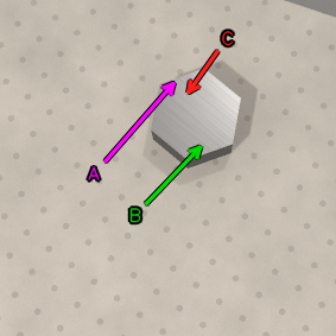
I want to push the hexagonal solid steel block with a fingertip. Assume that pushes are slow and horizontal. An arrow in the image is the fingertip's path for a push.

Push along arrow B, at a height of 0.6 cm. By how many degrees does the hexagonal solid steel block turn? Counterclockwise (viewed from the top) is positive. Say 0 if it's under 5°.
22
